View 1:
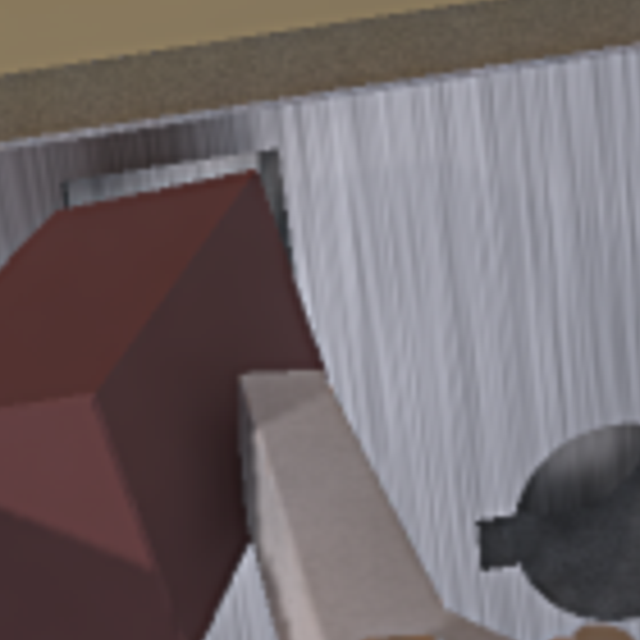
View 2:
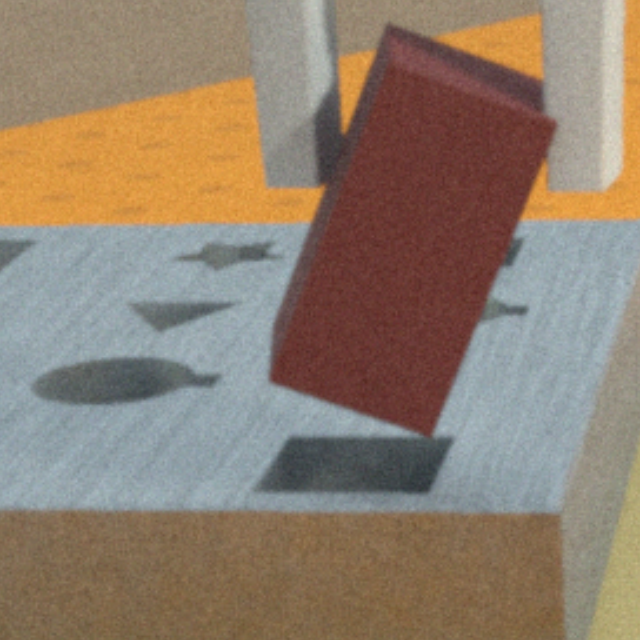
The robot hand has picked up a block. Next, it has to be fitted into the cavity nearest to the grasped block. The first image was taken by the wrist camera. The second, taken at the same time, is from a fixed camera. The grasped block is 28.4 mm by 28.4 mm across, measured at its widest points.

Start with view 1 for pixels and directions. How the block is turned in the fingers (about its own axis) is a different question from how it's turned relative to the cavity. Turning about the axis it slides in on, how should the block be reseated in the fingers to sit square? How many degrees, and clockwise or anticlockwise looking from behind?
18.1 degrees clockwise
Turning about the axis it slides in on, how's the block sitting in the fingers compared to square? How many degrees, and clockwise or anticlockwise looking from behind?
18.1 degrees anticlockwise
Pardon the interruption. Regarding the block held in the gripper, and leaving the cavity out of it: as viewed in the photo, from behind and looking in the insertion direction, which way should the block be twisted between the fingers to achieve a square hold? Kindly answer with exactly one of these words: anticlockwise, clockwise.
clockwise
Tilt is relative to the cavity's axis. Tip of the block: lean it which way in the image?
Left
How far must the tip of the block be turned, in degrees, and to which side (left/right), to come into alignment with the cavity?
23.7 degrees, left
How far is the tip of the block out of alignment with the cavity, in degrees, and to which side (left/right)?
23.7 degrees, right
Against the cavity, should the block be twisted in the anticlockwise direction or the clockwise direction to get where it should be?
clockwise
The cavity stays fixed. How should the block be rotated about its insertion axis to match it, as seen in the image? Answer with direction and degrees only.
clockwise 11.3 degrees
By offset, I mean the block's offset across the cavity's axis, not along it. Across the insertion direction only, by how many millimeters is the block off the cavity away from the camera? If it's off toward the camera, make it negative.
-3 mm
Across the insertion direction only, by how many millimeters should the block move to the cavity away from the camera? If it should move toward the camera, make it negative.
+3 mm
